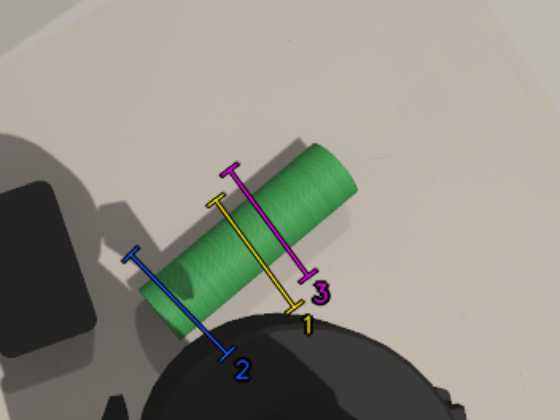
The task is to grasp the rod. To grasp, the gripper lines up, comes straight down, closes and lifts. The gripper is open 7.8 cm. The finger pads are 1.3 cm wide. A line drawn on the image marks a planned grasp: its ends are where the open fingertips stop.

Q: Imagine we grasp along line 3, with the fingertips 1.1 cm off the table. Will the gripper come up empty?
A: No
